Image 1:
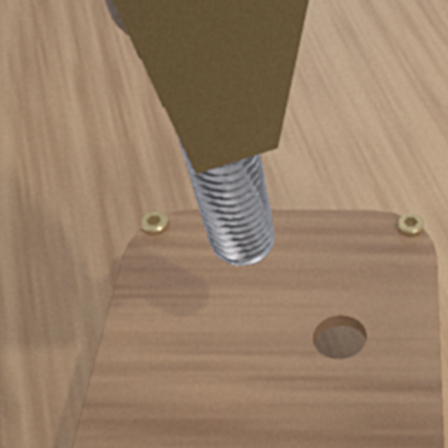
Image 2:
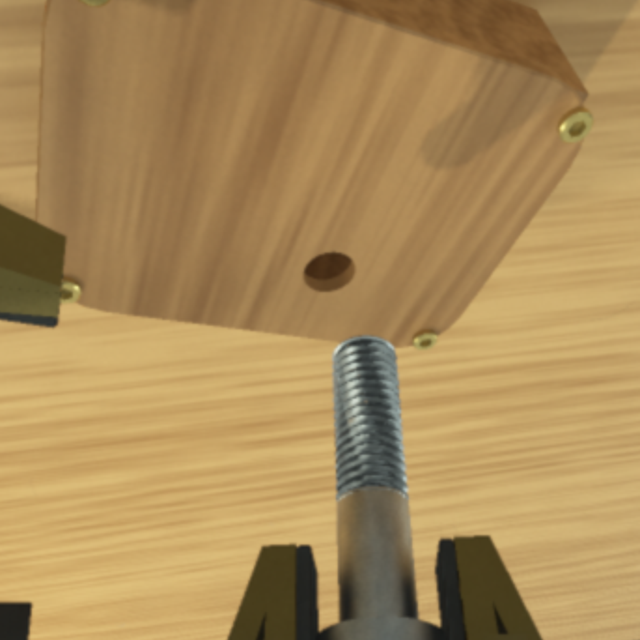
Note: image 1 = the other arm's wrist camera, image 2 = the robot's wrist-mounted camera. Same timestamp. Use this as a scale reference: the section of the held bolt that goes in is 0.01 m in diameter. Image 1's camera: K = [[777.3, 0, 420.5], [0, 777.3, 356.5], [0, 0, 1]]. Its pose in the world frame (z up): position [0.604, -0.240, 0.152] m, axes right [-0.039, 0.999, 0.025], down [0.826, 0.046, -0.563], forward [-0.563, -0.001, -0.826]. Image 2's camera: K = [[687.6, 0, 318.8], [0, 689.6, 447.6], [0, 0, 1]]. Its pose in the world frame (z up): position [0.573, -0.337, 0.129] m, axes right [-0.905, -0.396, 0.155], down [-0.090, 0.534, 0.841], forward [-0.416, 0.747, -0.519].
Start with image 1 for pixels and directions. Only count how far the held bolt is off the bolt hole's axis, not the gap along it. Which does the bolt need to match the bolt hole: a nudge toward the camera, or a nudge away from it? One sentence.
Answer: It needs a nudge away from the camera.

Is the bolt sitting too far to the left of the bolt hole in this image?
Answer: Yes

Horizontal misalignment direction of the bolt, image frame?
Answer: left

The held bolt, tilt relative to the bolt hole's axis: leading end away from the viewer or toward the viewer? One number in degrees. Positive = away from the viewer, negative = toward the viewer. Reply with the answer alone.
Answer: 8
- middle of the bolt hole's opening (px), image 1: (339, 336)
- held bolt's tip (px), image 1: (242, 240)
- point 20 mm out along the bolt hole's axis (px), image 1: (332, 268)
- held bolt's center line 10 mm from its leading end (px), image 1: (233, 199)
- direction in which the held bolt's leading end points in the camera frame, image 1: [-0.07, 0.44, 0.90]
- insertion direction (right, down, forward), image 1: [-0.02, 0.56, 0.83]
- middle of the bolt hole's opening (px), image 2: (329, 272)
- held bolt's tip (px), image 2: (364, 354)
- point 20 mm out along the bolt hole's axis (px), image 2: (347, 351)
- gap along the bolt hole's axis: 31.9 mm
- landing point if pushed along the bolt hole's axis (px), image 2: (330, 216)
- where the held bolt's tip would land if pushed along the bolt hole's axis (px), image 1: (270, 357)

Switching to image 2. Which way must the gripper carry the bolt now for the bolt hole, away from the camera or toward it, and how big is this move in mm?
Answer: Away from the camera, 13.3 mm.

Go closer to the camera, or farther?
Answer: Farther.
